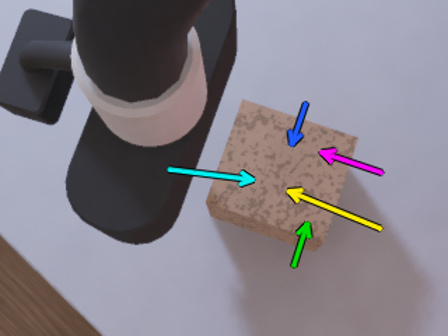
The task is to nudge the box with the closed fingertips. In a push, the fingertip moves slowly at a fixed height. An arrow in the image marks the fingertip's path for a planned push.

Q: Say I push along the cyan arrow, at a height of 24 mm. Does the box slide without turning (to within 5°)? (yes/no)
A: yes
